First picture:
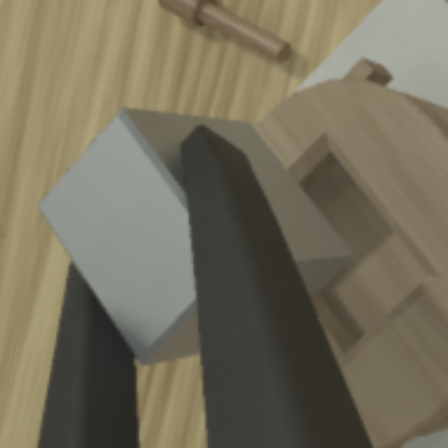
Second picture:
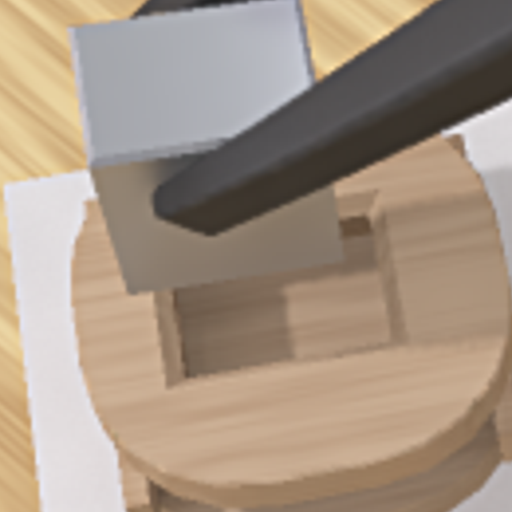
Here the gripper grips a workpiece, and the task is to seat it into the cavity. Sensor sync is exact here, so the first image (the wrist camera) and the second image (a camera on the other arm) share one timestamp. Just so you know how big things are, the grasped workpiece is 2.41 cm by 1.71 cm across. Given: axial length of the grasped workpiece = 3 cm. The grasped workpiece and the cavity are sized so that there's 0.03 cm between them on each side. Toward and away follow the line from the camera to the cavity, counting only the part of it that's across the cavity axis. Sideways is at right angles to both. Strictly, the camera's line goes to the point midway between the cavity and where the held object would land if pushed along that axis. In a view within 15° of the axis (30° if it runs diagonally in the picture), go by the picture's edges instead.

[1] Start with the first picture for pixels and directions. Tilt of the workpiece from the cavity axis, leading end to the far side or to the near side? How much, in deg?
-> 1 degree to the far side
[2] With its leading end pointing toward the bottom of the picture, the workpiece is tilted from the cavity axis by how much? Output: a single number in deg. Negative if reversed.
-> -3
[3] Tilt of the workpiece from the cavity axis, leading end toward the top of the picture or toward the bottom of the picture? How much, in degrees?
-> 3 degrees up
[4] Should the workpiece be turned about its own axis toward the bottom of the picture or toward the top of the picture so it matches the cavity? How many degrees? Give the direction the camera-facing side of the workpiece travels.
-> 0 degrees
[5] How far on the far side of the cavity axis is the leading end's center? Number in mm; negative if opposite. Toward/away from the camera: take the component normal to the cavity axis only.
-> 1.5
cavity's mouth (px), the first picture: [331, 249]
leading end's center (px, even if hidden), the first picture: [262, 228]
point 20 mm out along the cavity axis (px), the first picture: [261, 246]
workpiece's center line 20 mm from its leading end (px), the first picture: [178, 232]
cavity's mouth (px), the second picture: [275, 287]
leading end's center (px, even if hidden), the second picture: [227, 215]
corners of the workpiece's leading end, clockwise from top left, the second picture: [117, 171], [316, 141], [337, 259], [135, 292]
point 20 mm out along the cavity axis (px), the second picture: [248, 205]
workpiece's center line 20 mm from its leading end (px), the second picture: [206, 125]
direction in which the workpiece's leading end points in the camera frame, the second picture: [-0.09, 0.40, 0.91]
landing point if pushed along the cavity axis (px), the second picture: [251, 287]
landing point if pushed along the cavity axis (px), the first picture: [323, 233]
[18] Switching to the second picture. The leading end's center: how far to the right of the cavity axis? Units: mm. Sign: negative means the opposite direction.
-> -2.6
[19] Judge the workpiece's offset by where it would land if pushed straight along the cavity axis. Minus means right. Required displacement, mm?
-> -2.6 mm
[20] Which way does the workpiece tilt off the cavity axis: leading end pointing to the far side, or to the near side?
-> far side
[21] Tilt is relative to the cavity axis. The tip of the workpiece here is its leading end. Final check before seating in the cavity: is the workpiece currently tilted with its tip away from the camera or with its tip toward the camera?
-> It is tilted with its tip 2° away from the camera.
